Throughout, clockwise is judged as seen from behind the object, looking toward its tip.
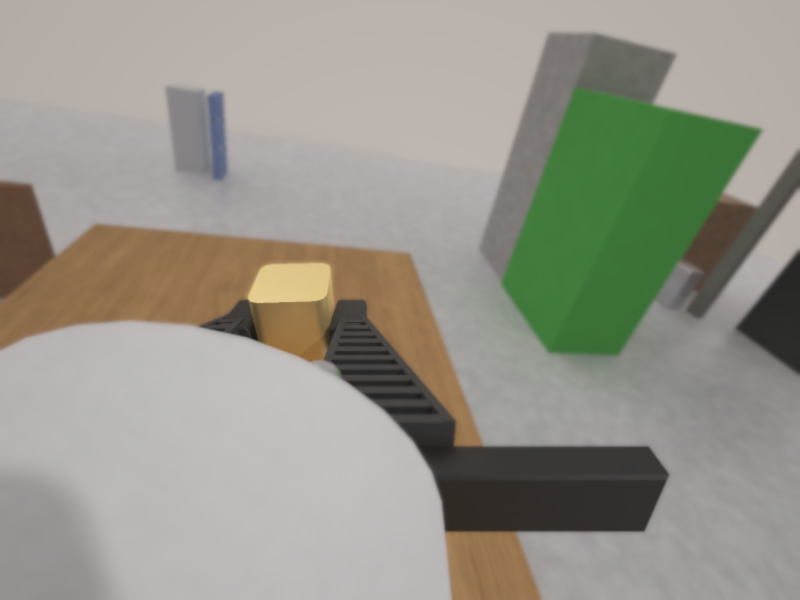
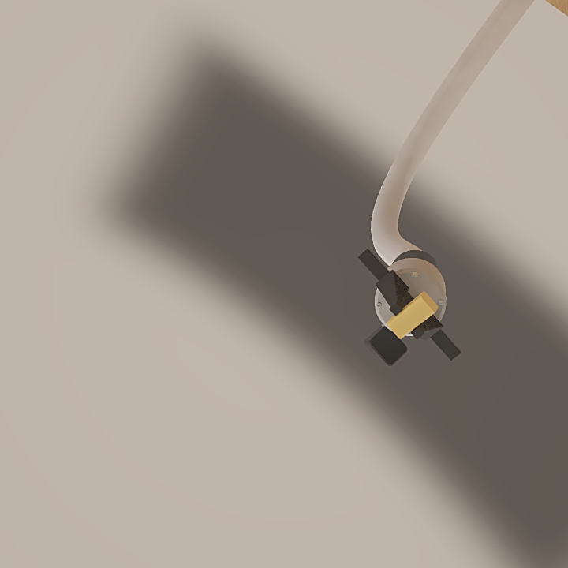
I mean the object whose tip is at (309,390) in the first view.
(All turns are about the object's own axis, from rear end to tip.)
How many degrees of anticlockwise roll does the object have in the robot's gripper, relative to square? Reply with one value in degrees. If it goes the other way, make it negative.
5
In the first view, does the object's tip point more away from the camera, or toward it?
away
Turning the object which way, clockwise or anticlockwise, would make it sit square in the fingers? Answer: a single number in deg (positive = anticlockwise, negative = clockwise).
-5
